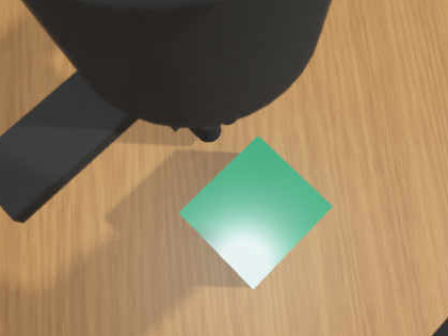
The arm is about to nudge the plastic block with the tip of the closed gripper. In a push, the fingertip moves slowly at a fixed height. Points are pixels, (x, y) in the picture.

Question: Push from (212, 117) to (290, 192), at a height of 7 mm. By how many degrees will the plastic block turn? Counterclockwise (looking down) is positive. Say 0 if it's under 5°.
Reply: -45
